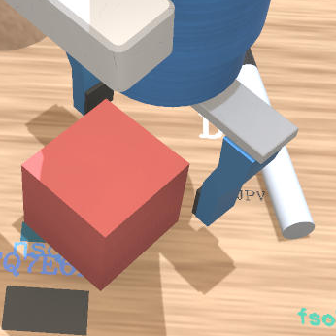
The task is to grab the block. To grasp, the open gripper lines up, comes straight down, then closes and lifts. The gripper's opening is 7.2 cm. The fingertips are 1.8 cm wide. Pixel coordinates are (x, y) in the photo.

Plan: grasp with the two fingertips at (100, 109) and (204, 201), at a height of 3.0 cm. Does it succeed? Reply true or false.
true
